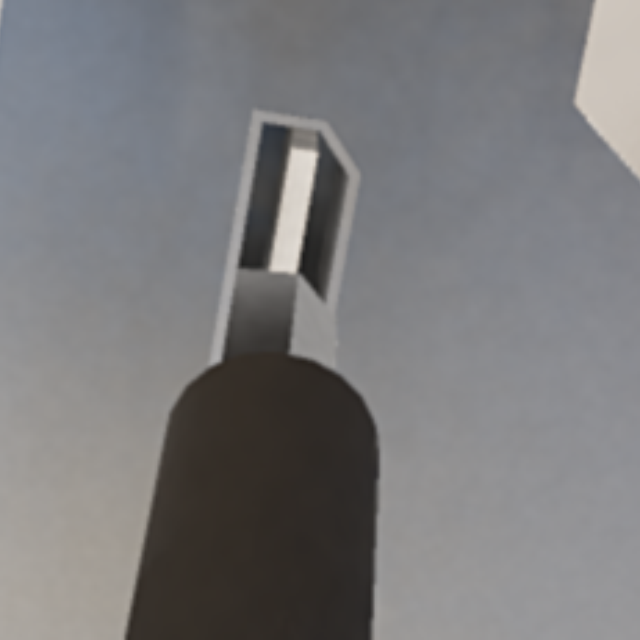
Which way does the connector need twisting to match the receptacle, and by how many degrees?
Clockwise, 6.3°
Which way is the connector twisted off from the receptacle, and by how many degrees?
Counterclockwise, 6.3°
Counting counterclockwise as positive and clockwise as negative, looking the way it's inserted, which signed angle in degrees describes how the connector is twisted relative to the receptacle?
6.3°
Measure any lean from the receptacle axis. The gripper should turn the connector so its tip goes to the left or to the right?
So the tip goes to the left.
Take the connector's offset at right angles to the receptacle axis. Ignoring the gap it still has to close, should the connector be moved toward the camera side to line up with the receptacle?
No
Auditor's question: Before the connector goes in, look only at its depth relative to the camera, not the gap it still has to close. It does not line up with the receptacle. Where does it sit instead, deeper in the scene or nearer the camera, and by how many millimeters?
Nearer the camera, 2 mm
